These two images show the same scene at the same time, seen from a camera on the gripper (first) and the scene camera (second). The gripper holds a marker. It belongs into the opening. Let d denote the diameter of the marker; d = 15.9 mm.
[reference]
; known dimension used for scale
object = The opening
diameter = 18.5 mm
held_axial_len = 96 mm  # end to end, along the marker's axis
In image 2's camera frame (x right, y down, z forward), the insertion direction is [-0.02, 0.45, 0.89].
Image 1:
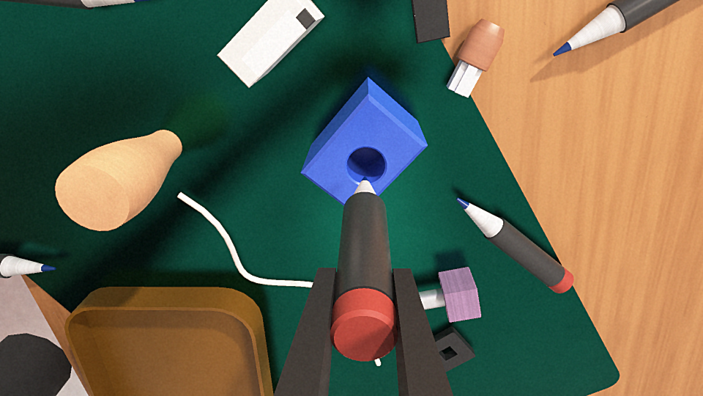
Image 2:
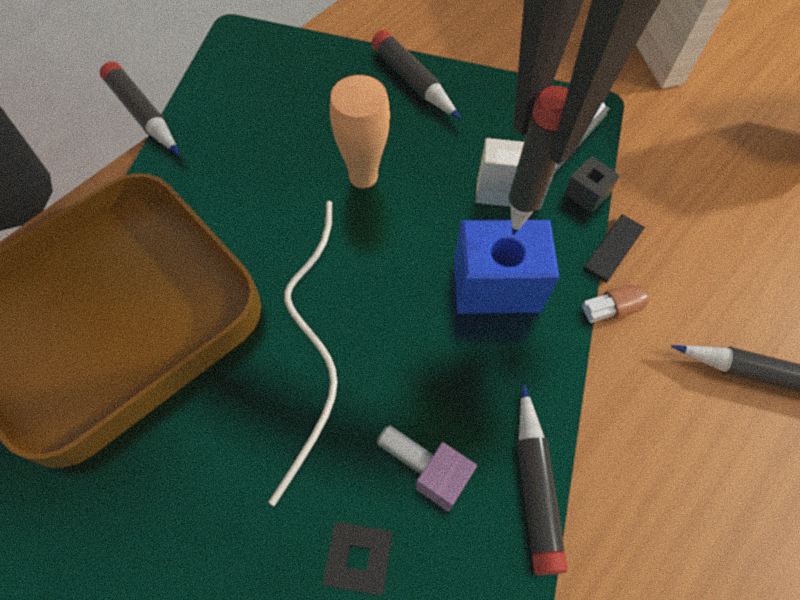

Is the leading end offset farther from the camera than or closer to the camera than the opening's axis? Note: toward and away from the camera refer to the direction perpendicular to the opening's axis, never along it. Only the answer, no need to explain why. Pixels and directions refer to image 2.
Farther
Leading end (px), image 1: (364, 178)
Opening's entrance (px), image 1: (365, 166)
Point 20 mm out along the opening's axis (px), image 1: (365, 183)
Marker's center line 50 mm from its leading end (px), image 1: (364, 237)
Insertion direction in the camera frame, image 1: [0.03, -0.43, 0.90]
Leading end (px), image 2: (513, 233)
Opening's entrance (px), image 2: (507, 251)
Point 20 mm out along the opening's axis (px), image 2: (514, 231)
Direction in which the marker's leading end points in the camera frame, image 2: [-0.02, 0.45, 0.89]
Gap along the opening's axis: 16.3 mm
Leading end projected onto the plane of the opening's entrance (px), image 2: (508, 250)
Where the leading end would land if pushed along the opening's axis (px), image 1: (364, 164)
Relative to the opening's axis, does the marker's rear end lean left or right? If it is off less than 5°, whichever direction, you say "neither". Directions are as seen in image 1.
neither
